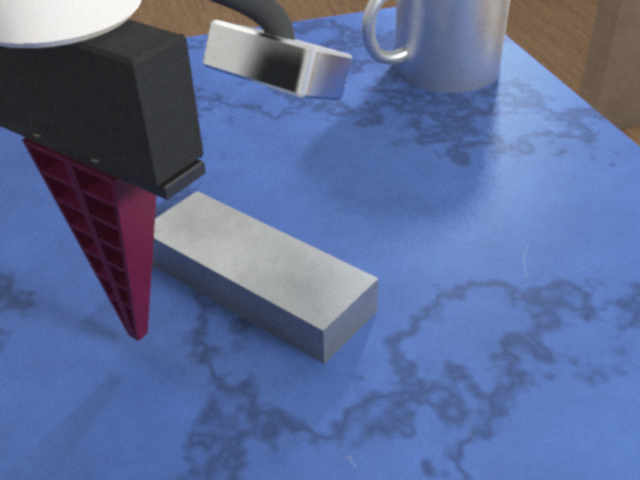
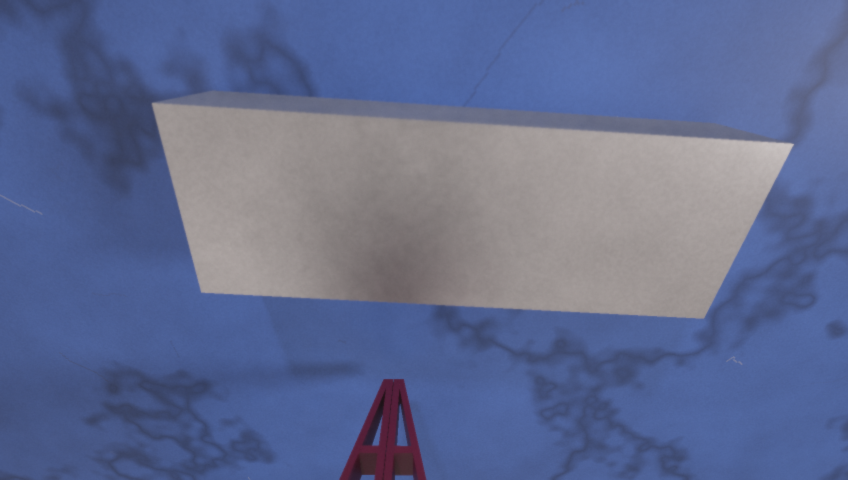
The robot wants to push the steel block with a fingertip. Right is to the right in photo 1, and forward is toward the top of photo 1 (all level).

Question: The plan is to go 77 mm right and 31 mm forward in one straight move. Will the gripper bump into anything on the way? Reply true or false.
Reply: true
